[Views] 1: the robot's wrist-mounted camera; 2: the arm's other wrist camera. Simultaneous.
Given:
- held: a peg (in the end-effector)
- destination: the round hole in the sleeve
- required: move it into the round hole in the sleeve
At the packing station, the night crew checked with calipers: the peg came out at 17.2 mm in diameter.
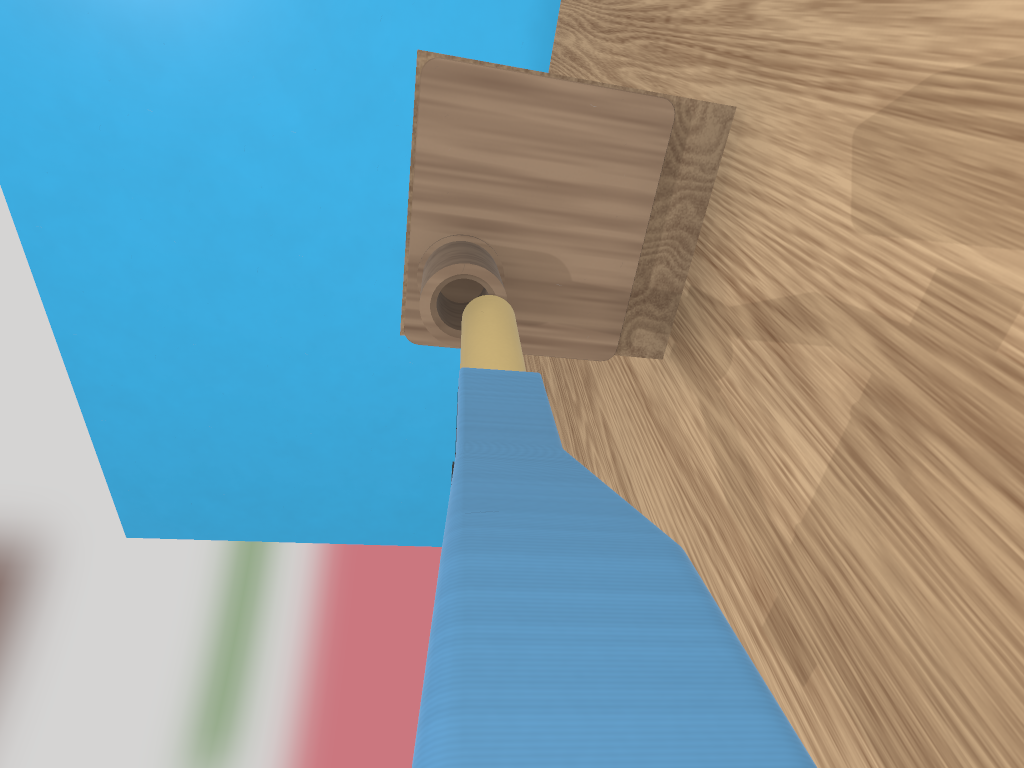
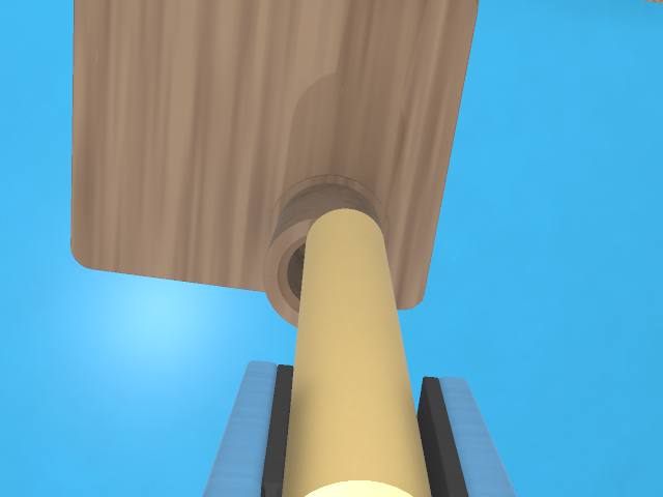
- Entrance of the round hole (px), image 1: (464, 307)
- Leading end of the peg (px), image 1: (488, 320)
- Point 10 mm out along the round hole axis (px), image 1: (465, 318)
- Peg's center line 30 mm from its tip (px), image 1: (492, 361)
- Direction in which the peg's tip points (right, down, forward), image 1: [-0.07, -0.47, 0.88]
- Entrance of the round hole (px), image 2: (324, 277)
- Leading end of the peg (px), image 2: (345, 245)
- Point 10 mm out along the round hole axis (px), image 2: (323, 294)
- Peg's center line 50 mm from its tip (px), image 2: (350, 364)
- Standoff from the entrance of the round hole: 1 mm
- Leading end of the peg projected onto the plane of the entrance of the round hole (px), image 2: (345, 245)
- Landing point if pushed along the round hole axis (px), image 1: (488, 319)
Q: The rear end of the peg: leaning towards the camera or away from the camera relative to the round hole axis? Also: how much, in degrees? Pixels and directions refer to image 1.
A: Away, 1 deg
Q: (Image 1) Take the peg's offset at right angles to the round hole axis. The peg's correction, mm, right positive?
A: -7 mm
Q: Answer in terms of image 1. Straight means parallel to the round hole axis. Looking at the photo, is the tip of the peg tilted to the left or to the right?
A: To the right.
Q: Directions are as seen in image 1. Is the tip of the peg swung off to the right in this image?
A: Yes.
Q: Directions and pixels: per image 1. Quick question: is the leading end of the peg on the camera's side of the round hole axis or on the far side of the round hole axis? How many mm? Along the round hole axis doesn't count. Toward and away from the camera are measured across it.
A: Far side, 5 mm
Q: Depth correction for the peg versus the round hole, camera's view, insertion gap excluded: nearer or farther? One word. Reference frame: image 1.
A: nearer
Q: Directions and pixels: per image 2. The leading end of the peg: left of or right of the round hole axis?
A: Right
